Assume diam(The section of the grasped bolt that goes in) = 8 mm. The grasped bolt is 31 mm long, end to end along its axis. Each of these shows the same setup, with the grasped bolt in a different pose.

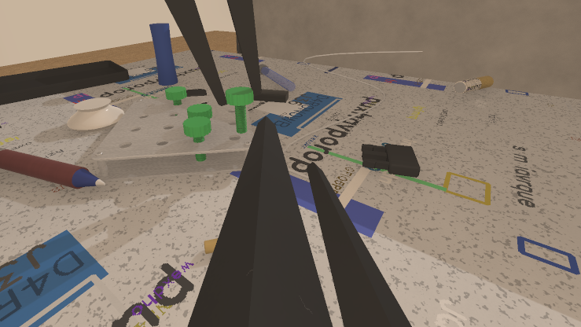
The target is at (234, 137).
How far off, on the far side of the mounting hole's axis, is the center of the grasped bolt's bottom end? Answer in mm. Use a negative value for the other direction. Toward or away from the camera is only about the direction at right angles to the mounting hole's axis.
0.5
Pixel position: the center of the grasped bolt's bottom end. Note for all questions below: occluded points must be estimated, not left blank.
(241, 131)

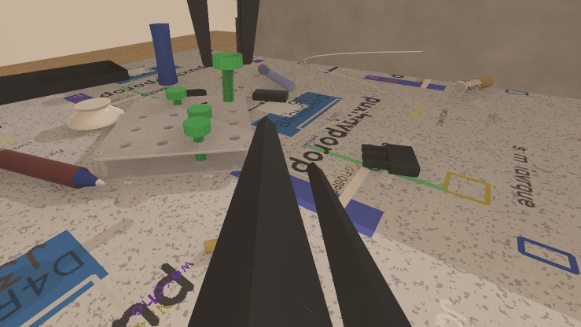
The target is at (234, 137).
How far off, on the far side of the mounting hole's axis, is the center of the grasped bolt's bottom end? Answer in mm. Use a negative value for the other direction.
-3.9
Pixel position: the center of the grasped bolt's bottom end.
(228, 100)

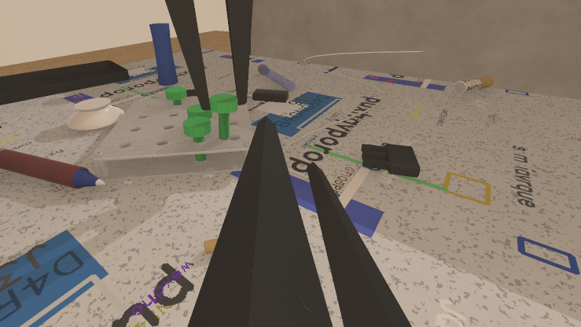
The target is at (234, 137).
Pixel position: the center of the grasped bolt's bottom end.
(224, 137)

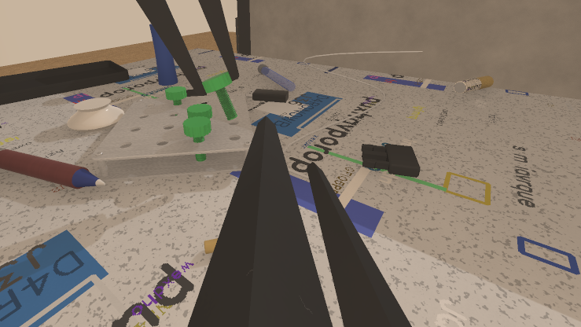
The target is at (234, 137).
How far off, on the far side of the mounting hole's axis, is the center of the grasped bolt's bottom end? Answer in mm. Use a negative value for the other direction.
-1.4
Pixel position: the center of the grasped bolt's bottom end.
(232, 117)

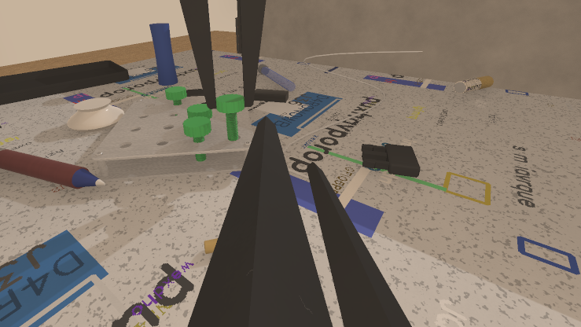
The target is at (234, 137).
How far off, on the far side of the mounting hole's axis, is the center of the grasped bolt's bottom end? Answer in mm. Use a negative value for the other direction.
-2.7
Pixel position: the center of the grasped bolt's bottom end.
(233, 138)

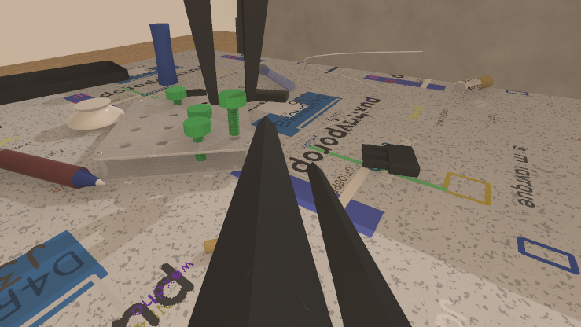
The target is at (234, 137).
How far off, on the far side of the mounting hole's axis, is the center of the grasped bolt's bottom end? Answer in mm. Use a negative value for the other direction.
0.0
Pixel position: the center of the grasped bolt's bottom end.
(234, 133)

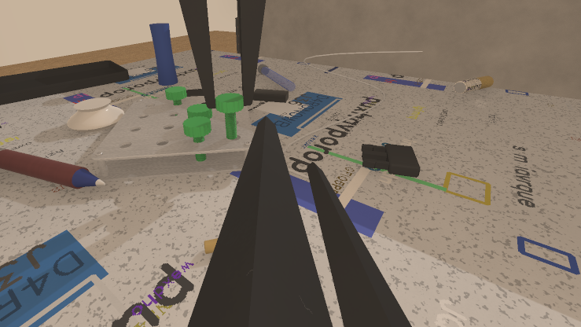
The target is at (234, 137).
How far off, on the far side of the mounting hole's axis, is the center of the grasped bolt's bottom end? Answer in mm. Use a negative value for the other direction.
0.0
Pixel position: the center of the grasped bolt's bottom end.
(231, 137)

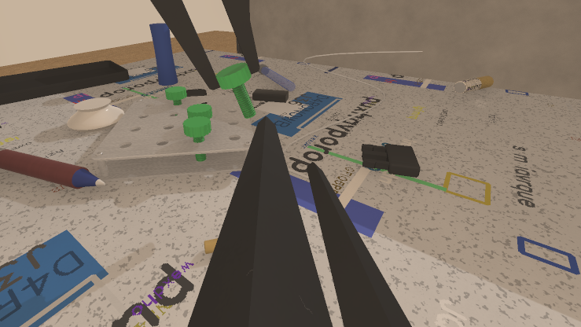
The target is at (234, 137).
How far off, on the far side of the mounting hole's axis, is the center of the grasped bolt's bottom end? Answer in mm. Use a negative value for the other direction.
-23.8
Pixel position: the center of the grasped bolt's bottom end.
(250, 115)
